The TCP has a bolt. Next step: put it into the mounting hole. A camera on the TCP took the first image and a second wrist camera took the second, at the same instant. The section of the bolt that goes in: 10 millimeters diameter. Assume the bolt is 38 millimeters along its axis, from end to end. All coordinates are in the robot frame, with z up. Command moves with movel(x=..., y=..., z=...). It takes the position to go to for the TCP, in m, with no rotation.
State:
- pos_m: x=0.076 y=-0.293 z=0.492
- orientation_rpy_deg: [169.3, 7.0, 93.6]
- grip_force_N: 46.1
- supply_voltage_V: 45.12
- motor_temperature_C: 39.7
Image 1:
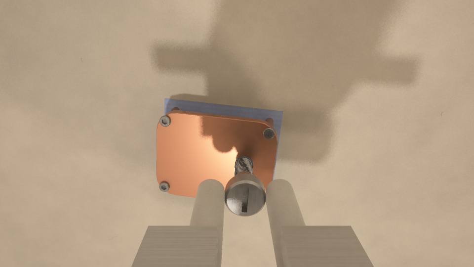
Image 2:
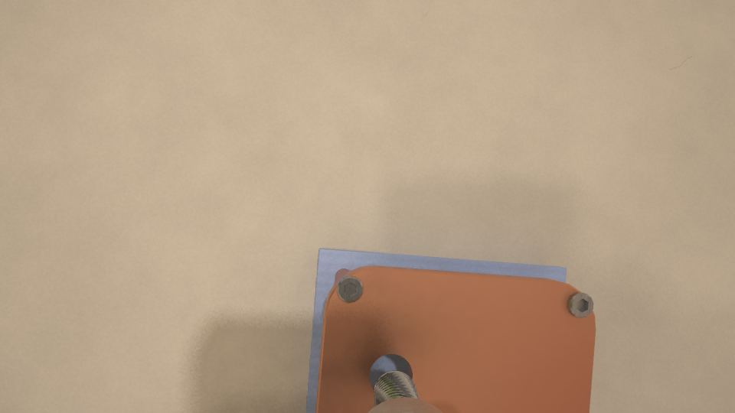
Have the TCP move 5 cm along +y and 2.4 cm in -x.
movel(x=0.052, y=-0.243, z=0.492)
